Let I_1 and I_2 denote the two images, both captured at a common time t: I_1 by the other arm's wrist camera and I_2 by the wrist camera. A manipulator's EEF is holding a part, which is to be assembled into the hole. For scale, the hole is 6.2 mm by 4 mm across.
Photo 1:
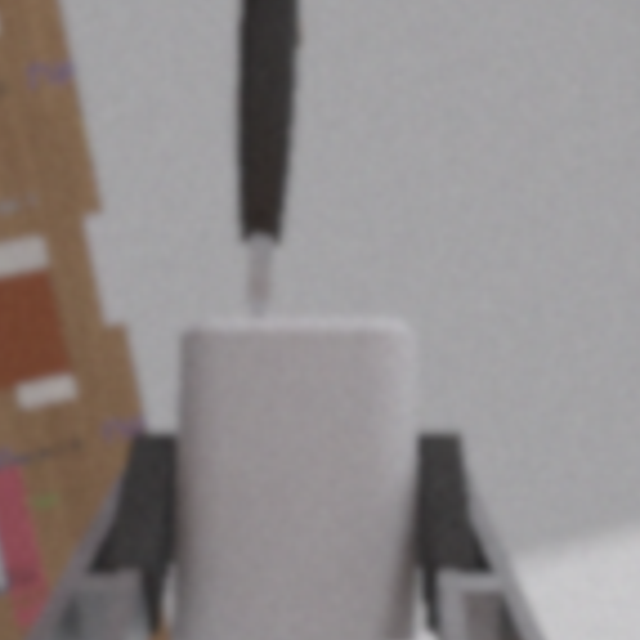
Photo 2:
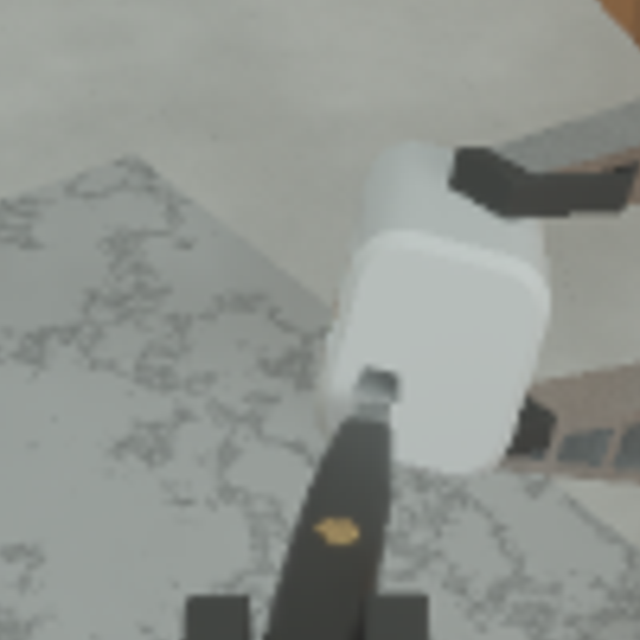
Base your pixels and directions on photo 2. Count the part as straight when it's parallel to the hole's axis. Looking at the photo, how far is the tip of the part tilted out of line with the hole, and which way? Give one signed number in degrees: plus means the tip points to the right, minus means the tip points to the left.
2°
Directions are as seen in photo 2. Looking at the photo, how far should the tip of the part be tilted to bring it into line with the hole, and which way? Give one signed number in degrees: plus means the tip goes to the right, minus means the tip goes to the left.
-2°
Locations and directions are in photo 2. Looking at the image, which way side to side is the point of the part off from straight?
Right
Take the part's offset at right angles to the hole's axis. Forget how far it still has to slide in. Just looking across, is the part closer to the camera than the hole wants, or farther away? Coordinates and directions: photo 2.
farther away
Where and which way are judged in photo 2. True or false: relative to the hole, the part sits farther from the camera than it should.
True
